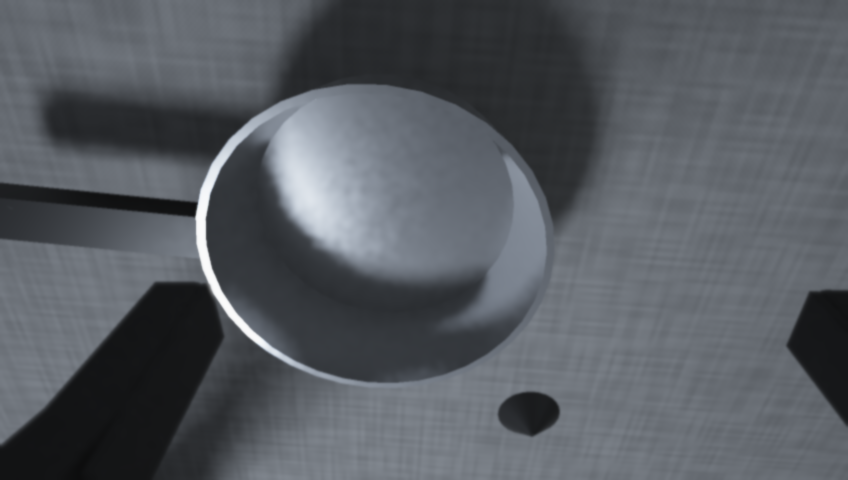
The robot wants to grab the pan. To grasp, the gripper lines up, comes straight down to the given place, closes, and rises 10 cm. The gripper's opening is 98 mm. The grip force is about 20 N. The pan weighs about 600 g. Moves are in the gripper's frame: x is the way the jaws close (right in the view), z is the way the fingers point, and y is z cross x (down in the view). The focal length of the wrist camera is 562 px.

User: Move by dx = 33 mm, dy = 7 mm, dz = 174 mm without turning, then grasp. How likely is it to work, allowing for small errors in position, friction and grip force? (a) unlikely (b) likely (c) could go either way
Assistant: a

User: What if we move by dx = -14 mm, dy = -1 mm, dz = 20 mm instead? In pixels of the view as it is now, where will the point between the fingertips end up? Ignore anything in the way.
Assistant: (421, 248)

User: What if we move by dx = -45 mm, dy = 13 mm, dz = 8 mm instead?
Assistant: (264, 337)

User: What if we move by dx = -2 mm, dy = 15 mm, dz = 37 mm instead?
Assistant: (477, 267)

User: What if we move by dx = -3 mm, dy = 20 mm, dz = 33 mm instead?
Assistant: (473, 291)

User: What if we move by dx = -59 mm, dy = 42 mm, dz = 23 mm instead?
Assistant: (247, 384)

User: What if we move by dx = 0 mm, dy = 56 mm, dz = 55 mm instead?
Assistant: (475, 346)

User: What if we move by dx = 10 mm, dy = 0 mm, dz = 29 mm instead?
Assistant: (536, 230)
